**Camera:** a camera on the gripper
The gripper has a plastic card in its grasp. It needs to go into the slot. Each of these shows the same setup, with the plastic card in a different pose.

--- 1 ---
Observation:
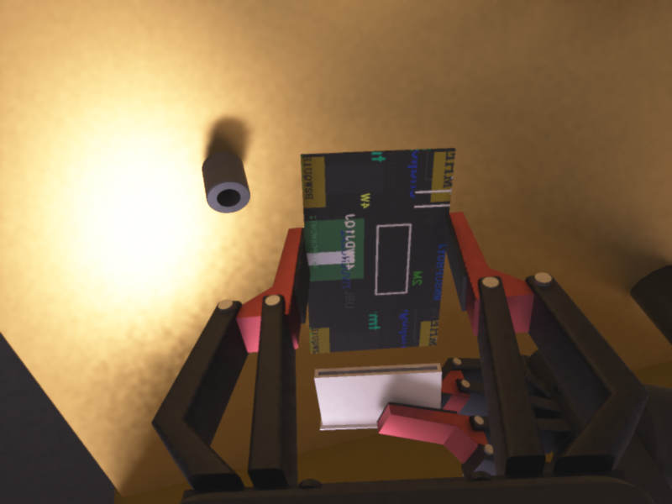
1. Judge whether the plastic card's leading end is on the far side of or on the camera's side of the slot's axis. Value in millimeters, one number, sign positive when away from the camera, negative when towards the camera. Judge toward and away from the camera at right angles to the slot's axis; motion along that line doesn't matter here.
-7.6
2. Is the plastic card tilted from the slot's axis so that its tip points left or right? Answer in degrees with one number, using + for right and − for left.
-5
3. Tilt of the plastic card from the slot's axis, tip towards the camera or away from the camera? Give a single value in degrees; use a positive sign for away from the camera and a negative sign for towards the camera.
-7
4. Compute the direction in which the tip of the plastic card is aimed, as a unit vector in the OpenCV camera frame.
[0.02, 0.89, 0.46]

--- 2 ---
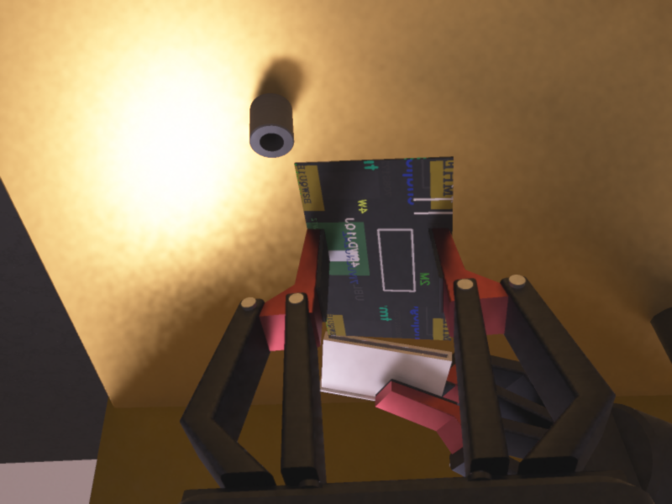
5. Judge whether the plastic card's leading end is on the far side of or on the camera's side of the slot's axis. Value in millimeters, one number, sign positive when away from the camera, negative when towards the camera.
-3.3
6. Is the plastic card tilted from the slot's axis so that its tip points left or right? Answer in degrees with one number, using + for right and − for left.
10
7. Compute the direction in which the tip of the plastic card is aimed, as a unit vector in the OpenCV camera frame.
[0.13, 0.80, 0.59]
